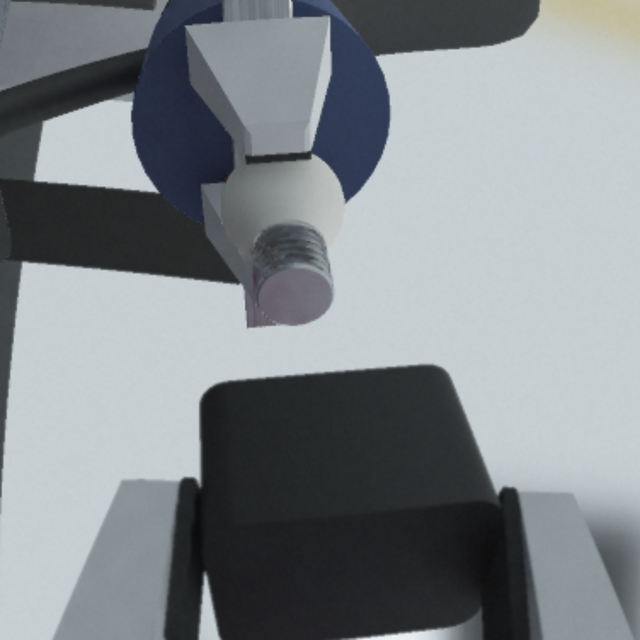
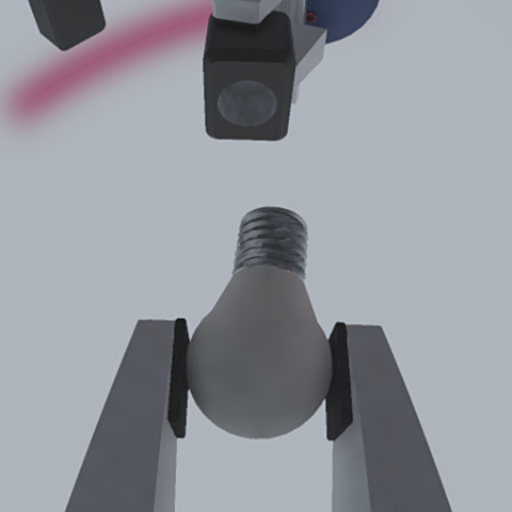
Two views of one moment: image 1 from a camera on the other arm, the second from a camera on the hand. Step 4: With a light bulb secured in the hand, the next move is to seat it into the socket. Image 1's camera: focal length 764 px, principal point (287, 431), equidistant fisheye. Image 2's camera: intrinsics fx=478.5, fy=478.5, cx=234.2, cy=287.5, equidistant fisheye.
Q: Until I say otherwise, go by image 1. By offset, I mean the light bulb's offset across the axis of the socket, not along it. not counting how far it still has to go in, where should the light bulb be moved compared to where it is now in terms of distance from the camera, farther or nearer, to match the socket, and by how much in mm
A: nearer, 5.5 mm
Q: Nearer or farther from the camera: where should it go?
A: nearer
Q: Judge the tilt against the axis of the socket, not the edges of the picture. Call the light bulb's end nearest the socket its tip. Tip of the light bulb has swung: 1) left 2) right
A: 1
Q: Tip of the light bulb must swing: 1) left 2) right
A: 2
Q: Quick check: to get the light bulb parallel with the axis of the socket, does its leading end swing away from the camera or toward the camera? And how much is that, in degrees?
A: toward, 6°
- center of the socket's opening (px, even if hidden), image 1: (328, 429)
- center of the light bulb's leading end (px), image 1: (295, 297)
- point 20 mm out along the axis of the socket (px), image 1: (310, 337)
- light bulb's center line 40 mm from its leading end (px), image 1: (279, 182)
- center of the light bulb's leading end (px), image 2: (274, 226)
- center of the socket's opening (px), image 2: (247, 104)
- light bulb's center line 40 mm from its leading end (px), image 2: (251, 425)
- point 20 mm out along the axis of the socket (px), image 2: (246, 157)
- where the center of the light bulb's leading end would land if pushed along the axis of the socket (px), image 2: (269, 104)
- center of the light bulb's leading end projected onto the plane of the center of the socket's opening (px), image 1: (326, 461)
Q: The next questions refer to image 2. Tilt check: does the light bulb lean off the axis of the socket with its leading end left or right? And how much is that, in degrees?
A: right, 6°
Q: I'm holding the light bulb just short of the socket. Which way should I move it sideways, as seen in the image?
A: Left.
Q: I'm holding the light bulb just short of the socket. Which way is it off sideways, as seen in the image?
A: Right.
